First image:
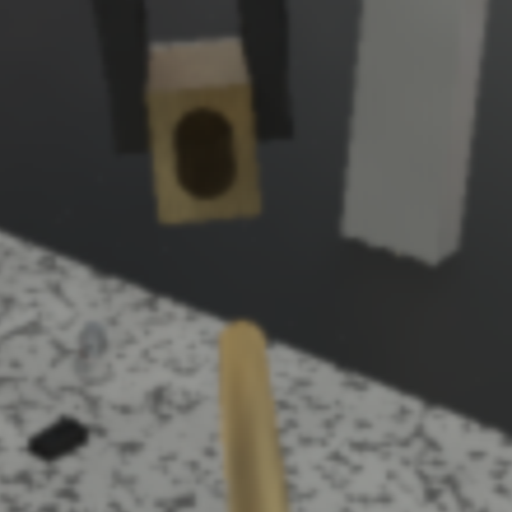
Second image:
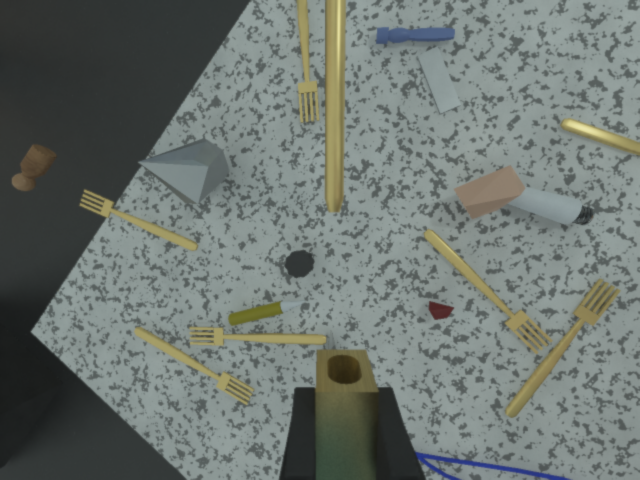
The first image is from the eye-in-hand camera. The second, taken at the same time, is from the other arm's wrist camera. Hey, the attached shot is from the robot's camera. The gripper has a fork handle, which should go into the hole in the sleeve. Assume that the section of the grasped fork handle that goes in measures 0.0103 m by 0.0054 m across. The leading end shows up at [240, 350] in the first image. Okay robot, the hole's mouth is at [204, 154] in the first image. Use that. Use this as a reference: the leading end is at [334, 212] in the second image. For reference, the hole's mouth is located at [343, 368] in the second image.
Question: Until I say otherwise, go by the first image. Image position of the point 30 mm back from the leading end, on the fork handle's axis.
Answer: [252, 468]
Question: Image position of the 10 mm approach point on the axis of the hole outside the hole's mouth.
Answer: [205, 171]
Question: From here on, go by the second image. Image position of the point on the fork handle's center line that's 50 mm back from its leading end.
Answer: [335, 28]
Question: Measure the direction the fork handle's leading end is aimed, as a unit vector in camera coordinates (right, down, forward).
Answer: [0.00, 0.99, 0.15]
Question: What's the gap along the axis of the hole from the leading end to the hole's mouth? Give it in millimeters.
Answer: 42 mm
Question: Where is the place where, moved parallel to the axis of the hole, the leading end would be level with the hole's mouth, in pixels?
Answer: [333, 343]
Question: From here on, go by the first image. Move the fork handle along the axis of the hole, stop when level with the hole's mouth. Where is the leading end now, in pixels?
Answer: [228, 241]
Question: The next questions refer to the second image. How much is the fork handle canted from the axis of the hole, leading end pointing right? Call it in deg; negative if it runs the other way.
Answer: 0
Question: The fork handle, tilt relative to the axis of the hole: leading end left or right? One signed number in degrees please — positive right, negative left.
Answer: 0
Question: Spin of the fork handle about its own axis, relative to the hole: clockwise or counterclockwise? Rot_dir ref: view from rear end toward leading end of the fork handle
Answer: clockwise
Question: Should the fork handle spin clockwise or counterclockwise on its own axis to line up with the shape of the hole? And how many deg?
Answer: counterclockwise, 5°
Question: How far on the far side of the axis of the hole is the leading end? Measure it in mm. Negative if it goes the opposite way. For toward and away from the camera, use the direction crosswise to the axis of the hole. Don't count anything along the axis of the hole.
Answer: 14
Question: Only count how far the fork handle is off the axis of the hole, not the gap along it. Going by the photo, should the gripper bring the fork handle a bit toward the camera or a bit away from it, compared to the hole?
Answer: A bit toward the camera, 14 mm.
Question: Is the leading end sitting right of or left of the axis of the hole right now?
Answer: left
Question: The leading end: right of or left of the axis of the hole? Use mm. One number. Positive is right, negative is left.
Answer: -3
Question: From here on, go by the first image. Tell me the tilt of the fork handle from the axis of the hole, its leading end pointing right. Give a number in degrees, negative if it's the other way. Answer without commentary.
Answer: 0
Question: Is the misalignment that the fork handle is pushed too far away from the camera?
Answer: Yes
